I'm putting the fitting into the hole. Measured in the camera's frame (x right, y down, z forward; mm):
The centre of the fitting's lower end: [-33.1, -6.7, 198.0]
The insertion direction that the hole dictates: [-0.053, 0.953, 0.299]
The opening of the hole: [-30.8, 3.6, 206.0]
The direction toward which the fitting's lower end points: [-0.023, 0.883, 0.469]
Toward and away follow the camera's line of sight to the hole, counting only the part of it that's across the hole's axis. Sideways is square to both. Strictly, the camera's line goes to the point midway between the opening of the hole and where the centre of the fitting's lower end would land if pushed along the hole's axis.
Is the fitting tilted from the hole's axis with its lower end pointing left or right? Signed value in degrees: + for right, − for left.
3

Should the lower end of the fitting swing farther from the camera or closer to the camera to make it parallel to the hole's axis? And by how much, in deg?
10° closer

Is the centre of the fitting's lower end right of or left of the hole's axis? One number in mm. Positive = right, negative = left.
-3.6

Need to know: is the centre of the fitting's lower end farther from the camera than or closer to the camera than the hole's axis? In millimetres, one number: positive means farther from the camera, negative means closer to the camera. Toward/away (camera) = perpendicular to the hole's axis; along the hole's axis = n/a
-4.1
